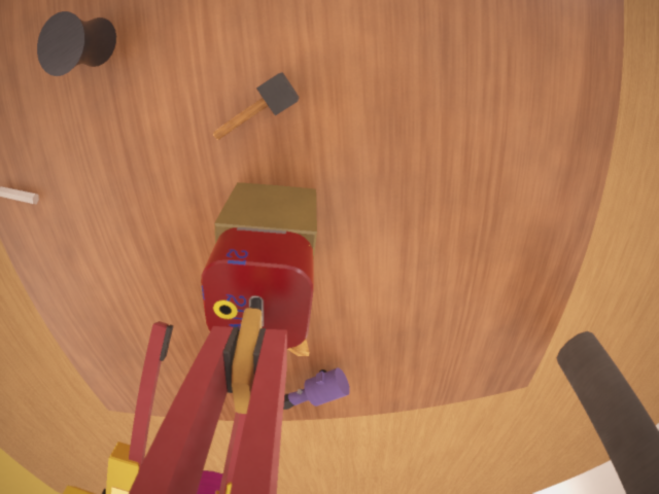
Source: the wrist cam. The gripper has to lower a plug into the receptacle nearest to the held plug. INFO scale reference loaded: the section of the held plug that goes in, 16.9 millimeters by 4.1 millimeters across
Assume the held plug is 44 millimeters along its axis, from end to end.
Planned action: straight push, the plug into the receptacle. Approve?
Yes. It's lined up and straight, so push it straight in.
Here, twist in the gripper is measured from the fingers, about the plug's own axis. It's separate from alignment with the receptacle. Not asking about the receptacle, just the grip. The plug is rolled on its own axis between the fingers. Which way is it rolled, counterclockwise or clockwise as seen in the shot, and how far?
Clockwise, 3°
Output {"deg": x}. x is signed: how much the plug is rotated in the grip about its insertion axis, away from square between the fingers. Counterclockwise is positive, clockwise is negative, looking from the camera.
{"deg": -3}
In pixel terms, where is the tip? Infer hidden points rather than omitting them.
[256, 313]
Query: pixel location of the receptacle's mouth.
[256, 312]
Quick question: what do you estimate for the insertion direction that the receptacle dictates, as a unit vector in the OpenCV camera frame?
[-0.04, -0.51, 0.86]
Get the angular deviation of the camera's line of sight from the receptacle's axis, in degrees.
43 deg
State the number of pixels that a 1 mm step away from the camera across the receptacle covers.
1.7
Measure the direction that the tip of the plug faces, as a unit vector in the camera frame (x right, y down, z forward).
[-0.04, -0.51, 0.86]
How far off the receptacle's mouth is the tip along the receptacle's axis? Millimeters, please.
0.2 mm
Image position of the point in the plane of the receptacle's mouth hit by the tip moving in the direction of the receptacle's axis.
[256, 313]
